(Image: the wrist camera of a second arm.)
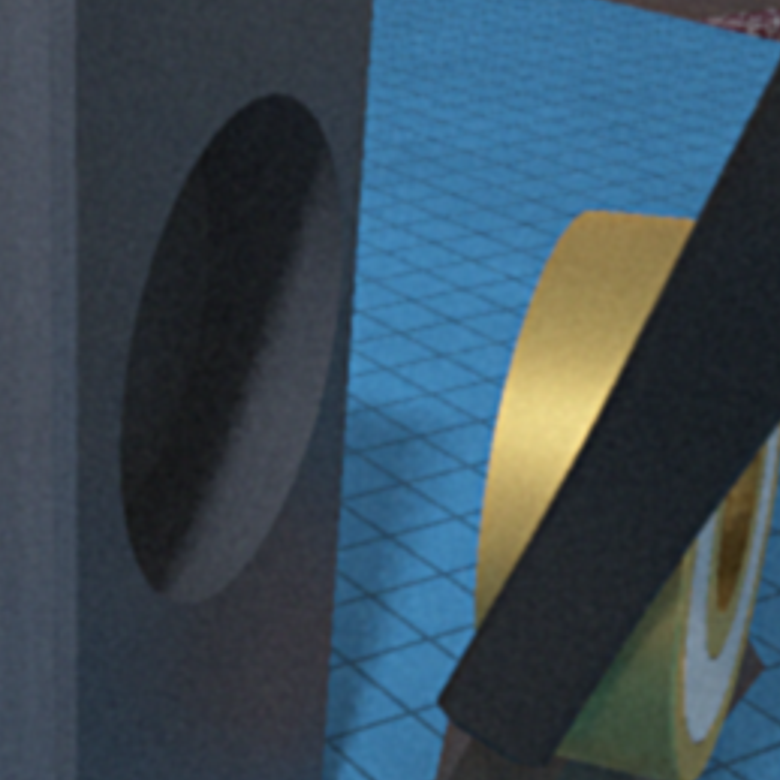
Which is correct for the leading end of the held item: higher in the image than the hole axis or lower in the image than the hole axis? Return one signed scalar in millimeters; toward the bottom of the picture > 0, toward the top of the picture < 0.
5.0
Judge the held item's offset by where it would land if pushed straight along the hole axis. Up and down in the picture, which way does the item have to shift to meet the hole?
Up
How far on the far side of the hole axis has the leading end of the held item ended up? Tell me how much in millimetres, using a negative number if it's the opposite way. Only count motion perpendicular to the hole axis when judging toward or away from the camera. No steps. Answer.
6.2
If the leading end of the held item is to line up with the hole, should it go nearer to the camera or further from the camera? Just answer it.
nearer
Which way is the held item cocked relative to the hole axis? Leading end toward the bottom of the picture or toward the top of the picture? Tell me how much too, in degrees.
down, 3 degrees
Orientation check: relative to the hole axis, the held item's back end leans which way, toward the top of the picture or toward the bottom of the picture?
up
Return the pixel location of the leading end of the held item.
[556, 477]
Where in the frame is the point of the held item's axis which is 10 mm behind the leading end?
[678, 498]
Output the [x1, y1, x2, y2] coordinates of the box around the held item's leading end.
[474, 212, 623, 740]
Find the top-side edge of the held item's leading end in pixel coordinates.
[601, 214]
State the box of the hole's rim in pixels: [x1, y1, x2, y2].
[120, 94, 342, 603]
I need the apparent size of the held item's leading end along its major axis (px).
537 px
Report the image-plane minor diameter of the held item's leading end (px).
121 px
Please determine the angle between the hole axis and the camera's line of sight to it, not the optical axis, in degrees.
68 degrees
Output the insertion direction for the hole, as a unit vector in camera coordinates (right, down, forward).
[-0.84, -0.20, 0.50]
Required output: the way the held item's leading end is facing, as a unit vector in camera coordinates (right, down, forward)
[-0.85, -0.15, 0.50]
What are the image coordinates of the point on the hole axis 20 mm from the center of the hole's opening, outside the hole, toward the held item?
[456, 397]
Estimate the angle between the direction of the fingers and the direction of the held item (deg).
67 degrees
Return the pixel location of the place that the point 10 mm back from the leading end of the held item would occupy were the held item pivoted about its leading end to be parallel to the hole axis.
[676, 504]
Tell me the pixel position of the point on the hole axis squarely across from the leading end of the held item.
[554, 417]
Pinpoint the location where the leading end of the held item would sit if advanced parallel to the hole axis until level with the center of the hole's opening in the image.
[255, 410]
